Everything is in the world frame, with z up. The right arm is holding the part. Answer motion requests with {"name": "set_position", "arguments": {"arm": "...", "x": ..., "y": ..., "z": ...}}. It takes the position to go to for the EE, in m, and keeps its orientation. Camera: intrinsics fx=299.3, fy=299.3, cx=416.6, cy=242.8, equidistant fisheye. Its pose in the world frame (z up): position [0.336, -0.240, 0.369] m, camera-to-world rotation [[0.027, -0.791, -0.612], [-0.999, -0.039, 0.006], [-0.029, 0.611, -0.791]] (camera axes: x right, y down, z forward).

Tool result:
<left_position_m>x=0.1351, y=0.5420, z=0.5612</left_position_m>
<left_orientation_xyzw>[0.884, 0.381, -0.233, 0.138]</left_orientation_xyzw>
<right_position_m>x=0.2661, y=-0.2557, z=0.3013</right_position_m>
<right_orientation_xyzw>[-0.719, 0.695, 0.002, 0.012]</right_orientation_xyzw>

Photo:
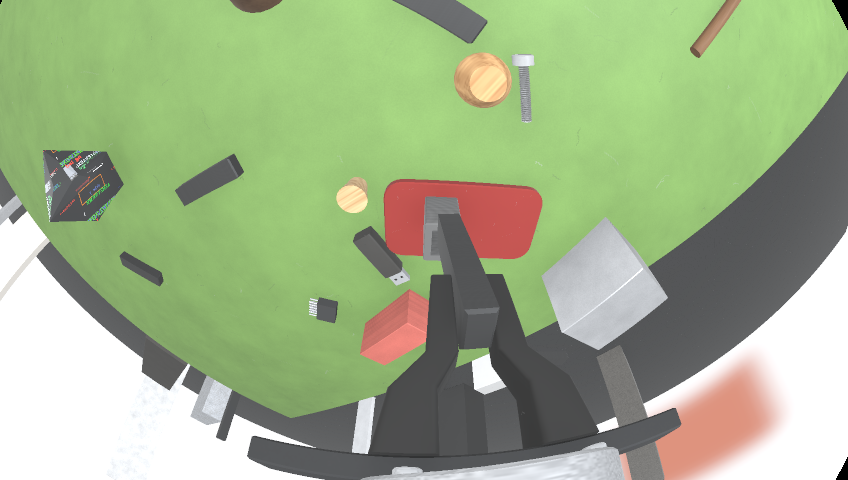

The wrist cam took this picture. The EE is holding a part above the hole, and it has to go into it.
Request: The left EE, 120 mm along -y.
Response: {"name": "set_position", "arguments": {"arm": "left", "x": 0.1351, "y": 0.4220, "z": 0.5612}}
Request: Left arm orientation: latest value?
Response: [0.884, 0.381, -0.233, 0.138]
